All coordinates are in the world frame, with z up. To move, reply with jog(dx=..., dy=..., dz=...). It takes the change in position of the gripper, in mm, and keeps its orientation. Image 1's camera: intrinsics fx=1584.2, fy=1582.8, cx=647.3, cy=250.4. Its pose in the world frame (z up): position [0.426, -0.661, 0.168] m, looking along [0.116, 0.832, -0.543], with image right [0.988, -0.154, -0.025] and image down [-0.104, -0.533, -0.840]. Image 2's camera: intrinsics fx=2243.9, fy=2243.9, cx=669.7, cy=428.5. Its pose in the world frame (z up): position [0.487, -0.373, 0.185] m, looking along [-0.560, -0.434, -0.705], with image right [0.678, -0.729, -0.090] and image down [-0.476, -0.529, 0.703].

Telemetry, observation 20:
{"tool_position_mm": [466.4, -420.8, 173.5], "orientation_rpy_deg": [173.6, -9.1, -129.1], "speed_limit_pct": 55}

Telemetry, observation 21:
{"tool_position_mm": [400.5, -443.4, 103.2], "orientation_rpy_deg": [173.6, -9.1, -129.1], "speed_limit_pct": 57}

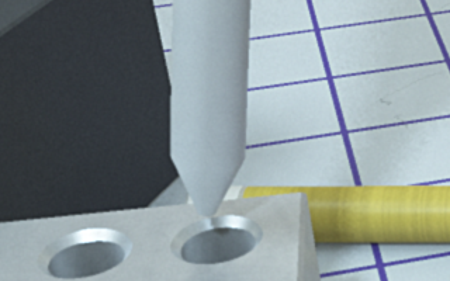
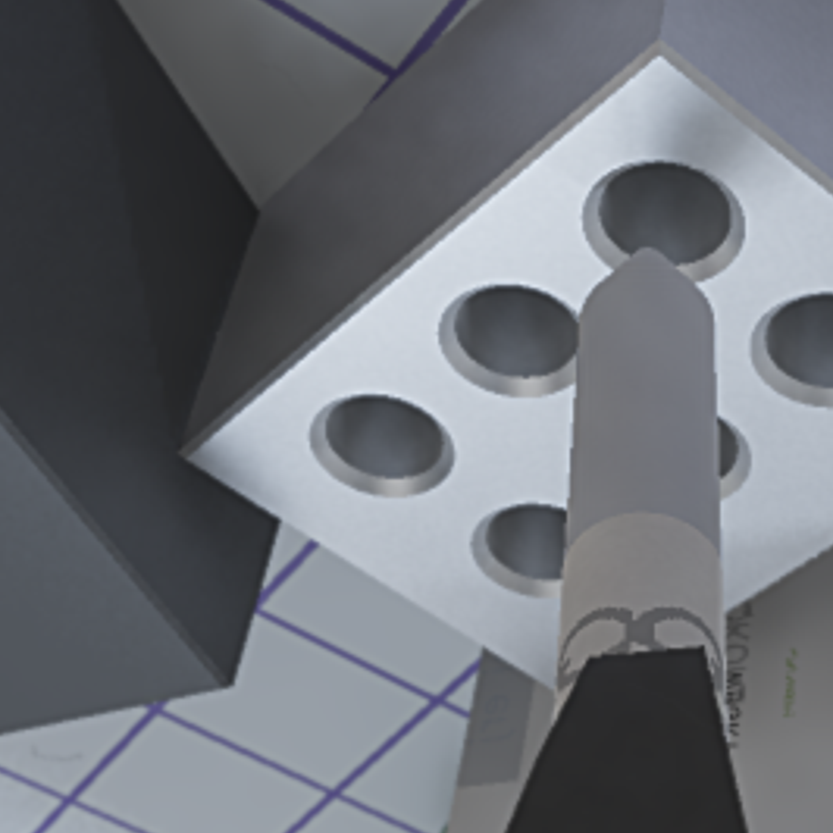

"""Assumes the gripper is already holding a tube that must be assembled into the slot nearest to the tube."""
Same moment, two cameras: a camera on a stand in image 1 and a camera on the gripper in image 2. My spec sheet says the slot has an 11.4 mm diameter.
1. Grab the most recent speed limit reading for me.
57%
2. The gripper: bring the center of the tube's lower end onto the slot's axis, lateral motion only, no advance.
jog(dx=0.7, dy=-0.5, dz=0.0)
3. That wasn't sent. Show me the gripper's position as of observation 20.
[466.4, -420.8, 173.5]
